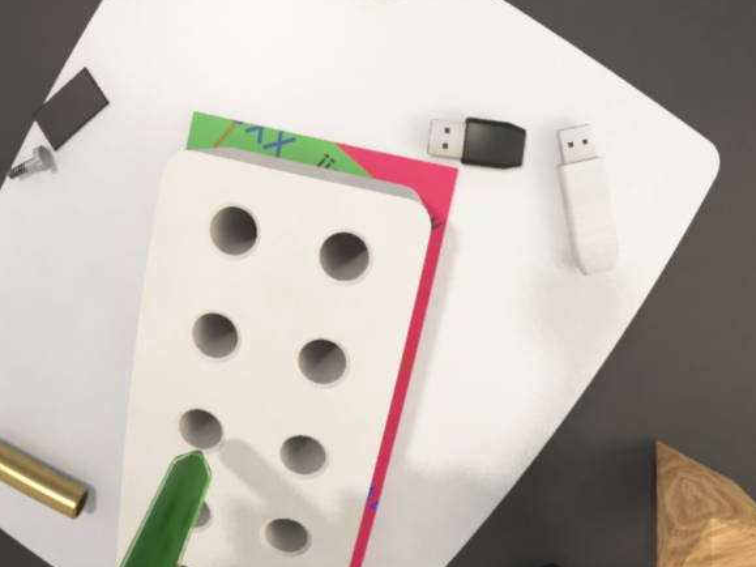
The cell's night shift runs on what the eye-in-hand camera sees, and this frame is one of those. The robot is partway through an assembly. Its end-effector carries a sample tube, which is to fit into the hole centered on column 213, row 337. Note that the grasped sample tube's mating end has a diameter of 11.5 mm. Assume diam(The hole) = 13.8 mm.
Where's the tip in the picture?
(198, 454)
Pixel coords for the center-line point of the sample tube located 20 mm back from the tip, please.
(182, 491)
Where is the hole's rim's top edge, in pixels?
(212, 314)
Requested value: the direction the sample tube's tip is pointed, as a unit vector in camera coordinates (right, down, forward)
[-0.06, 0.00, 1.00]
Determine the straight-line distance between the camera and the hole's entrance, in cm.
18.9 cm
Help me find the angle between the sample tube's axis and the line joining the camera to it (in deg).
32
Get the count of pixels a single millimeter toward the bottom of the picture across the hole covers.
3.3
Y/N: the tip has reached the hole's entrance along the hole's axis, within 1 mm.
no
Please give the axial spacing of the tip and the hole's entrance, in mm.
15.8
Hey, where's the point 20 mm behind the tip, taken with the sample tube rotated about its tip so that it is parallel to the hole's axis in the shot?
(177, 489)
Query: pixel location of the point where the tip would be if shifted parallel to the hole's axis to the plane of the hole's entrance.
(212, 430)
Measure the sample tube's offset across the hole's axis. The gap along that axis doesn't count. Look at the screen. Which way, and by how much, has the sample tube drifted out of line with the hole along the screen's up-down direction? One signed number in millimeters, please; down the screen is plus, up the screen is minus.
+30.2 mm
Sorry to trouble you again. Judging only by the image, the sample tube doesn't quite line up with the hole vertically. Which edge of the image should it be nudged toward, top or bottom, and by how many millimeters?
Top, 30.2 mm
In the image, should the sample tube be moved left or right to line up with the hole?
Right
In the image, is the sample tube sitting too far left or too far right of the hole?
Left
